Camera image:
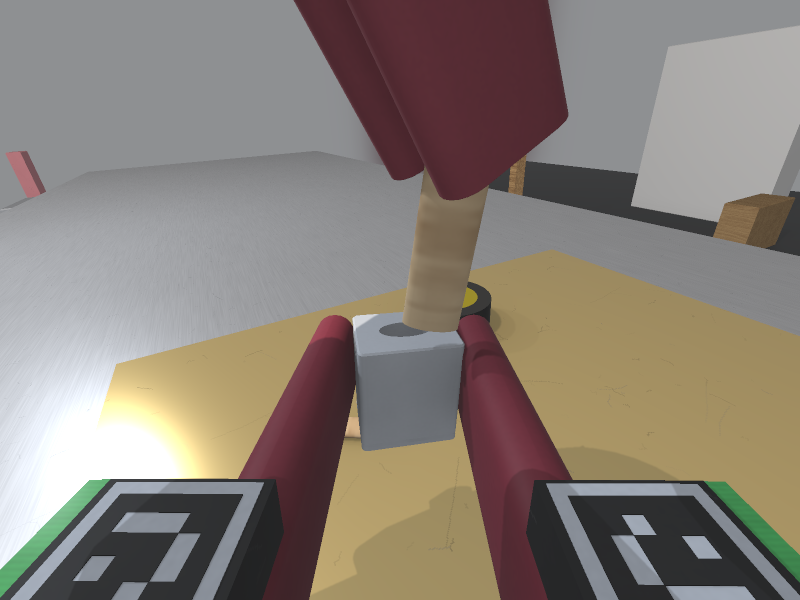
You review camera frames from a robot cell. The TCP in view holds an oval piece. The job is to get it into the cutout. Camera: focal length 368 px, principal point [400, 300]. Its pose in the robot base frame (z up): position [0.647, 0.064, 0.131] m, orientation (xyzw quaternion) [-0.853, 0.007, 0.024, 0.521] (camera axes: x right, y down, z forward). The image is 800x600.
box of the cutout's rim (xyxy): [379, 321, 431, 336]

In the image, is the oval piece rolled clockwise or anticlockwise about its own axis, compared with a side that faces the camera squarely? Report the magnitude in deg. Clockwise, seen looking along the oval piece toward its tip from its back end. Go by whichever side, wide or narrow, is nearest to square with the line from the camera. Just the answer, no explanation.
8.0° anticlockwise

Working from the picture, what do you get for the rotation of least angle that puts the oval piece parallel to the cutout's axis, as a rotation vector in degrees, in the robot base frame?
[1, -6, 0]

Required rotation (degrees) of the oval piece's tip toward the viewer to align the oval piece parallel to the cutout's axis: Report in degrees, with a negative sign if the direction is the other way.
-1.4
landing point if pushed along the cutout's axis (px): [428, 347]

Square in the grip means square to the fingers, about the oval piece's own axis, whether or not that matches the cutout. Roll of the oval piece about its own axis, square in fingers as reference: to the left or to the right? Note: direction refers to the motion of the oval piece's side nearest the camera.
left
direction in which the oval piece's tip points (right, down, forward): [-0.12, 0.90, 0.42]

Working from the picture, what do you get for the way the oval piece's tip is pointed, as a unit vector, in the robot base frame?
[-0.17, -0.04, -0.98]
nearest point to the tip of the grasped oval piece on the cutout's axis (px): [405, 307]

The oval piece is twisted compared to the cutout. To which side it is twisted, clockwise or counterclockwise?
Clockwise

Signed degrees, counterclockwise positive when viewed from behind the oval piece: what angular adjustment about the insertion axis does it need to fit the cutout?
+11.7
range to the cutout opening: 8.5 cm

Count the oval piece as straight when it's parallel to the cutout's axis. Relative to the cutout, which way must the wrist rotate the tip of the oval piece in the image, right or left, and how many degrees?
Right, 6.3 degrees
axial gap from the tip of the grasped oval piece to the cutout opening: 0.56 cm
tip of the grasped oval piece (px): [430, 324]

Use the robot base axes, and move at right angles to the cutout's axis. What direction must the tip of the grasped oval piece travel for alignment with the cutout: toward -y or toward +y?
+y

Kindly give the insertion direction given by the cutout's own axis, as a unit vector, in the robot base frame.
[-0.06, -0.02, -1.00]
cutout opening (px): [405, 329]

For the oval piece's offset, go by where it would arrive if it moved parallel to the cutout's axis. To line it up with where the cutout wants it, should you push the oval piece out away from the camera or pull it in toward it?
Push out

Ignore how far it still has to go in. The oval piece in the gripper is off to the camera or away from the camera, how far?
To the camera, 7.3 mm.
